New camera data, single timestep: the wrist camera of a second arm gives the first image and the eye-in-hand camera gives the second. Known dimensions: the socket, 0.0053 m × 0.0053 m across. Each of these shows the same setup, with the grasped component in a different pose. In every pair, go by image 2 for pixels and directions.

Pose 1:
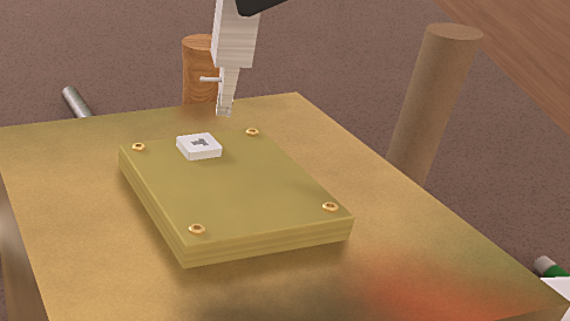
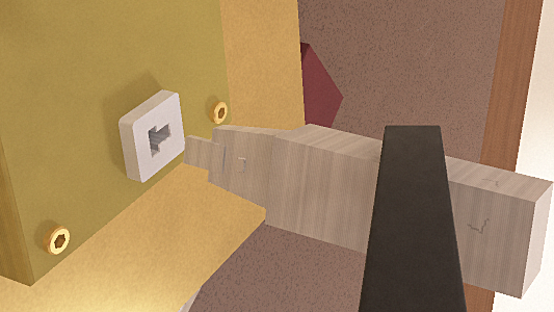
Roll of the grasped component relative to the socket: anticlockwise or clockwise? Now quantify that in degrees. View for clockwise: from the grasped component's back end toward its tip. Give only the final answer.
18 deg clockwise
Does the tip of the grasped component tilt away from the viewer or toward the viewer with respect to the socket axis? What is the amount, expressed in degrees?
0 deg
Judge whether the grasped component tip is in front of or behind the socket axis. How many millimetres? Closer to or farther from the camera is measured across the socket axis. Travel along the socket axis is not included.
6.7 mm in front
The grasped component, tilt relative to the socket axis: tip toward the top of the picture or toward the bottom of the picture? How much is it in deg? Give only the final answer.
0 deg
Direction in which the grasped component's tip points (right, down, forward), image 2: [-0.92, -0.16, 0.36]
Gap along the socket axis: 11.6 mm

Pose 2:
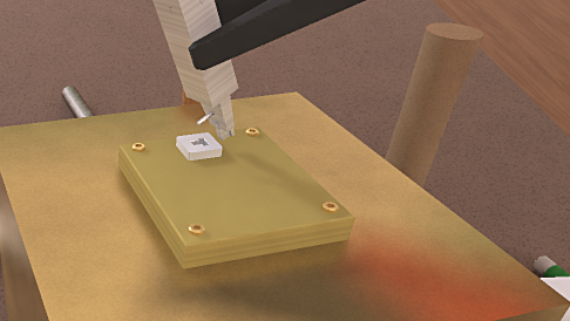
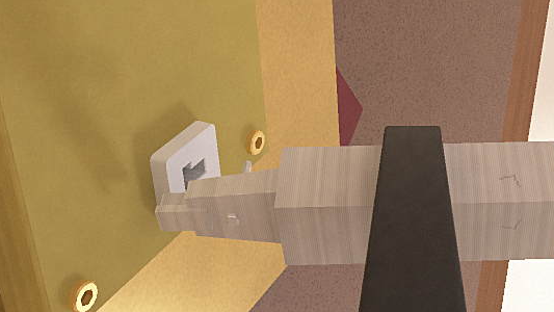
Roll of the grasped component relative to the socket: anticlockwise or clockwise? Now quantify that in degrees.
16 deg anticlockwise
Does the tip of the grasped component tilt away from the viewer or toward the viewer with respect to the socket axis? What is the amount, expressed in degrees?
18 deg toward
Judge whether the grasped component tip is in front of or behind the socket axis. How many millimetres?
7.4 mm in front
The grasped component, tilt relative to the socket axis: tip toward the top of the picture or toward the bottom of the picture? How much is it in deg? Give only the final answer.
16 deg down
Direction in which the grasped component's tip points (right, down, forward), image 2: [-1.00, 0.02, 0.00]
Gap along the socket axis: 1.1 mm
